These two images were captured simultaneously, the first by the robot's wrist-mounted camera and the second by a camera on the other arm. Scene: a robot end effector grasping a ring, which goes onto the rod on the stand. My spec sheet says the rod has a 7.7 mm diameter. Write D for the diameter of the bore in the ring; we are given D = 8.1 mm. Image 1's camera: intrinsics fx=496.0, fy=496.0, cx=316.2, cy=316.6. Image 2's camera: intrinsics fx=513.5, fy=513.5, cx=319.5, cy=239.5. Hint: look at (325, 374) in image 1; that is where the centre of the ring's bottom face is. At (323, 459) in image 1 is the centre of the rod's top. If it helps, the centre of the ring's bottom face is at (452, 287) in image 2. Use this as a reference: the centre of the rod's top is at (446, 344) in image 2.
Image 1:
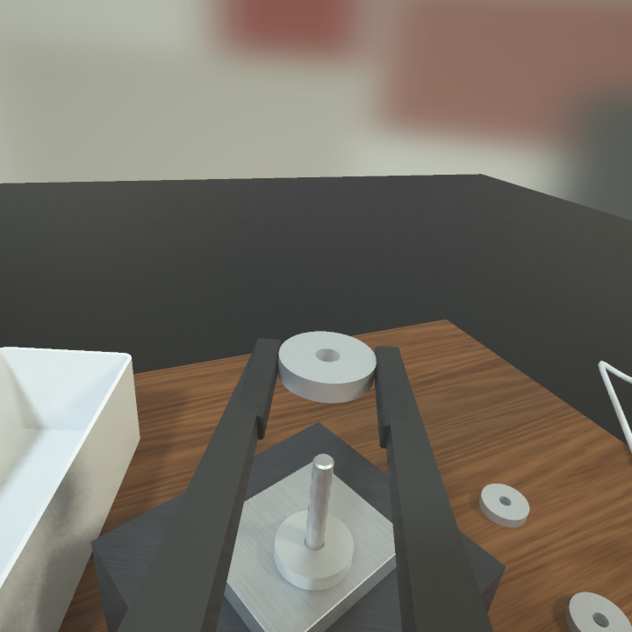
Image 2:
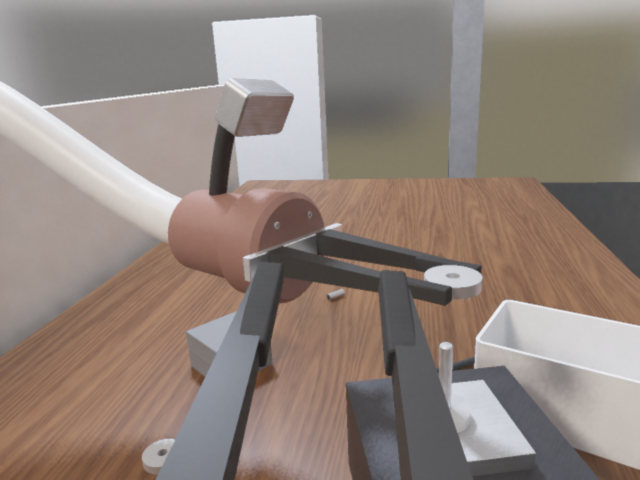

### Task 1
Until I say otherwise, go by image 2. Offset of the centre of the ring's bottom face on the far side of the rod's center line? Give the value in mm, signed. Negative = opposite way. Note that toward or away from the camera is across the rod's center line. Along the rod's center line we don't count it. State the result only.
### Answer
1.8
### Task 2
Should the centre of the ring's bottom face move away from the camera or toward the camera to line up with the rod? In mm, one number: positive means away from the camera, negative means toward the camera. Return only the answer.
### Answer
-1.8
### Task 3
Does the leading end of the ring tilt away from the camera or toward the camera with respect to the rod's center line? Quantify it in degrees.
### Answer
0 degrees
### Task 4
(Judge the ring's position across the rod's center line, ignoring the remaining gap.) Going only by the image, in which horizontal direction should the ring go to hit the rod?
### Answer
Leftward
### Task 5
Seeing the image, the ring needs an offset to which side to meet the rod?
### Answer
The left
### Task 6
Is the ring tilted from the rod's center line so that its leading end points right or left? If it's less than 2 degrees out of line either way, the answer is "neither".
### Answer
neither
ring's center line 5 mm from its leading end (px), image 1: (327, 361)
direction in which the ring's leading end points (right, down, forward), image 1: [-0.08, 0.89, 0.46]
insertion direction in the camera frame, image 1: [-0.08, 0.89, 0.46]
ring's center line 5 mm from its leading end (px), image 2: (452, 279)
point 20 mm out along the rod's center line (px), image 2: (447, 314)
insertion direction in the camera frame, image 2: [0.05, 0.95, 0.32]
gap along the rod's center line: 35.9 mm
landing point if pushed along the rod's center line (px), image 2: (450, 343)
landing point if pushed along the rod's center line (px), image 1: (317, 456)
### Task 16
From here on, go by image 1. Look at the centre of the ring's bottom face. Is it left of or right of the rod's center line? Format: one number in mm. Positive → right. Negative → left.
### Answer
-2.6
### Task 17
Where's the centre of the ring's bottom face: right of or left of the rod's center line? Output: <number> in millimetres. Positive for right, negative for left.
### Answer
-2.6
